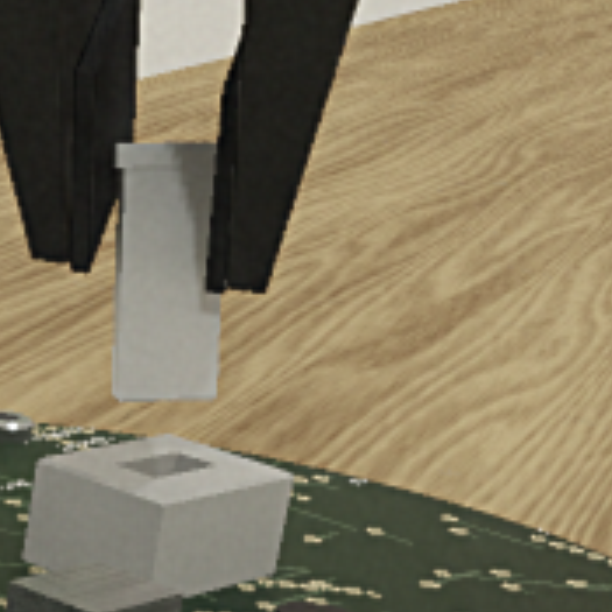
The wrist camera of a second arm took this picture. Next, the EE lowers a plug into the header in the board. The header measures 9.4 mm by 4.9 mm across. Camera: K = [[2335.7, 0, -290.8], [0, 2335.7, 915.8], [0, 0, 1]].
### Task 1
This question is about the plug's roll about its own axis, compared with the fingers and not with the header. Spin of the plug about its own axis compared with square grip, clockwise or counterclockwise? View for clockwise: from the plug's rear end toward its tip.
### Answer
Counterclockwise

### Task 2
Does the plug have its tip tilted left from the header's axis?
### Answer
No

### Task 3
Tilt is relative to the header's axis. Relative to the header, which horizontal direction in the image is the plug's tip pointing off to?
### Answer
Right

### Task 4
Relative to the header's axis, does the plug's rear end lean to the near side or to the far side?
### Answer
Far side

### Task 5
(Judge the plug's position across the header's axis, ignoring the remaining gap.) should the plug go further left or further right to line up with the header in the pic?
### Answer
further right

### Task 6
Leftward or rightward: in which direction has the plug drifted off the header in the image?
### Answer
Leftward

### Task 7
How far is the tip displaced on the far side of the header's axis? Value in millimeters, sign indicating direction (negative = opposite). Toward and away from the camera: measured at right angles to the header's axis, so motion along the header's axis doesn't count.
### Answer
-0.6

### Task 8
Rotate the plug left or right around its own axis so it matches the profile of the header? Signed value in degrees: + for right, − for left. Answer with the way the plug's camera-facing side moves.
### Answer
44.0

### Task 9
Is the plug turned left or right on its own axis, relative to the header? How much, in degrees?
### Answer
Left, 44.0°

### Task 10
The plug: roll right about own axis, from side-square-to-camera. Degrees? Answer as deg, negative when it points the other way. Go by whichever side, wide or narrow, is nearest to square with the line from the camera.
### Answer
8.7

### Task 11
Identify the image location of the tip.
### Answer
[163, 398]

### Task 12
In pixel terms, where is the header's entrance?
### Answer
[166, 464]

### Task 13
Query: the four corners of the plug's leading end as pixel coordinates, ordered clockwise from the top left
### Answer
[111, 397], [208, 395], [216, 400], [117, 402]

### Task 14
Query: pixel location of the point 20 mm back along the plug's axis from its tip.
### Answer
[171, 172]

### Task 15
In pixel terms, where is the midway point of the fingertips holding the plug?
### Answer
[167, 224]

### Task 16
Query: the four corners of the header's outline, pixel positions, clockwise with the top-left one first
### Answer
[114, 464], [176, 451], [218, 465], [156, 478]

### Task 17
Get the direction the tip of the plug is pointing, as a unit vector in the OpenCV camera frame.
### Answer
[0.02, 0.95, 0.31]

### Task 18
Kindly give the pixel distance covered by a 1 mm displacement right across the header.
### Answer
10.8

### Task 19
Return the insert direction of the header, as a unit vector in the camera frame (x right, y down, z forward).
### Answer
[-0.08, 0.89, 0.45]

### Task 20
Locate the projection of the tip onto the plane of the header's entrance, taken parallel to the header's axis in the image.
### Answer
[152, 464]

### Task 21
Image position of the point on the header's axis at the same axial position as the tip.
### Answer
[178, 399]
